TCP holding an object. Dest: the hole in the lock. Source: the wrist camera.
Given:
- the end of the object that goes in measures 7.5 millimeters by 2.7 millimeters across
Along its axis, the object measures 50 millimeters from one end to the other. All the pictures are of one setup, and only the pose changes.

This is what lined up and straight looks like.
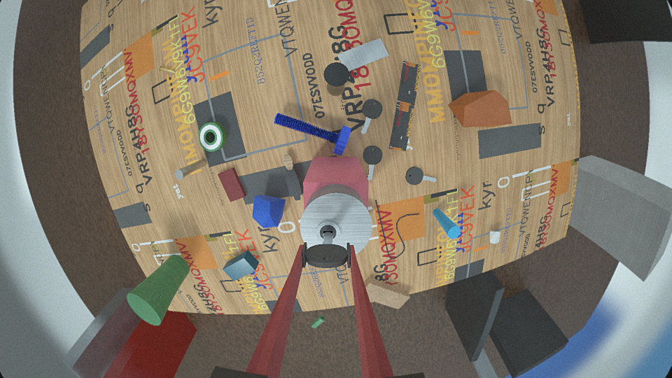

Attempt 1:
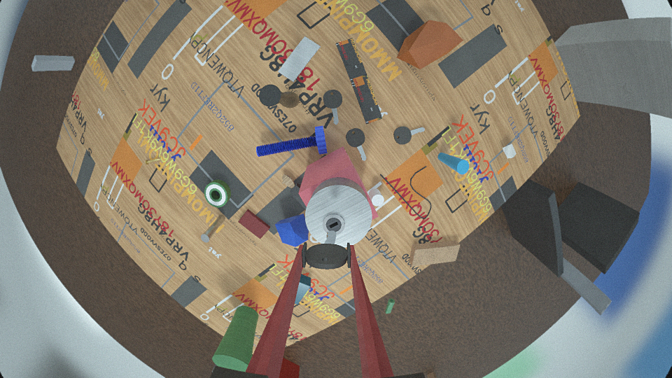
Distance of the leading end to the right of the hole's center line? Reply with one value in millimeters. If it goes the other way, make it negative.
-1
